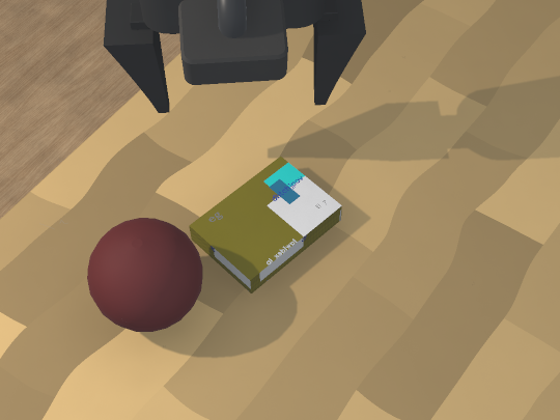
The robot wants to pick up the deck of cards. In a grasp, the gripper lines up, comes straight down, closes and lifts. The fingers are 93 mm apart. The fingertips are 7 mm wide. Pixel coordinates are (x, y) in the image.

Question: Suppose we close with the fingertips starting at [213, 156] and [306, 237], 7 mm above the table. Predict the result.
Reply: A finger hits the deck of cards on the way in.
